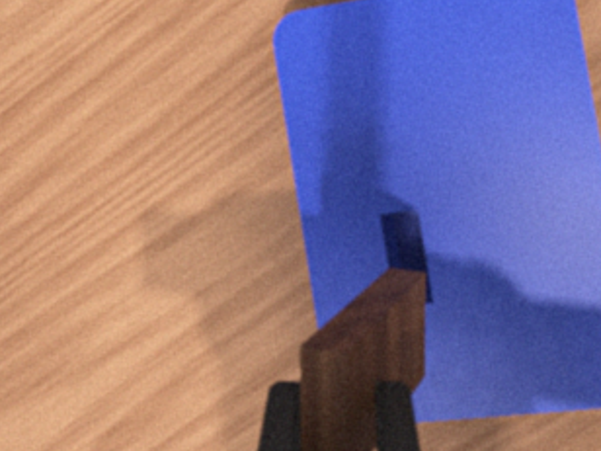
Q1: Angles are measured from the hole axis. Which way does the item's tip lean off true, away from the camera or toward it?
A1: Toward

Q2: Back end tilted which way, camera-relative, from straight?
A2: Away from the camera.

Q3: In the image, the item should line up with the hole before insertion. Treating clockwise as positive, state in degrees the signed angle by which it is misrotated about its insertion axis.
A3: +9.8°

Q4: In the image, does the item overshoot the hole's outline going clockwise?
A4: Yes.

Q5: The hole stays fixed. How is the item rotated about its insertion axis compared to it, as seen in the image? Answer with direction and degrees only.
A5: clockwise 9.8 degrees

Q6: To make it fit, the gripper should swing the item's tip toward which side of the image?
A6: Left

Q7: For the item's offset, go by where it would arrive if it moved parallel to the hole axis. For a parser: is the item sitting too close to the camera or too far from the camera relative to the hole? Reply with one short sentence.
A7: It is too far from the camera.

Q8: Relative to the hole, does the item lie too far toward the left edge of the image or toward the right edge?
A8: It lies too far toward the right edge.
